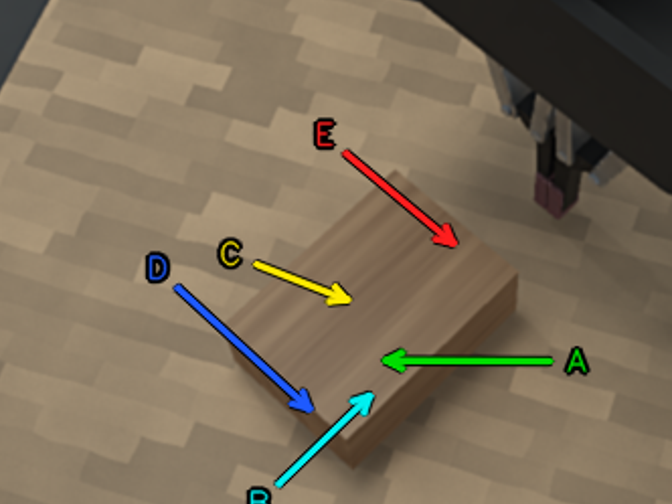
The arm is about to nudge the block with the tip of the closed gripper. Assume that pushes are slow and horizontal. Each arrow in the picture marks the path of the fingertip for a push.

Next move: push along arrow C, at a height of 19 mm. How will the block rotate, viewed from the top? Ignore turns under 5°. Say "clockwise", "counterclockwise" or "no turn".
no turn
